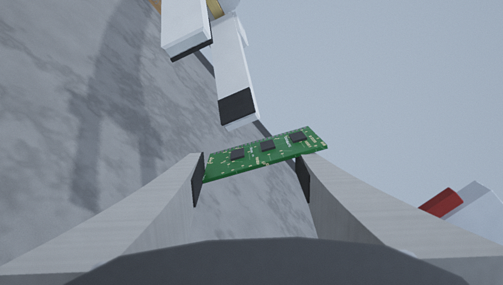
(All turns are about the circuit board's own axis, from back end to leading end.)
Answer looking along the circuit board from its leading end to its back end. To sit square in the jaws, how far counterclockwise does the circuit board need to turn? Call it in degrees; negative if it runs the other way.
14

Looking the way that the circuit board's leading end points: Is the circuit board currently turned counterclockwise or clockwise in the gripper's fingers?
counterclockwise

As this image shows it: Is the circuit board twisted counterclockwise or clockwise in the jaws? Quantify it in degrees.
14 deg counterclockwise

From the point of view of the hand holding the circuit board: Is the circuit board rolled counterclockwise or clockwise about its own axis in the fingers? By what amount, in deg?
14 deg counterclockwise
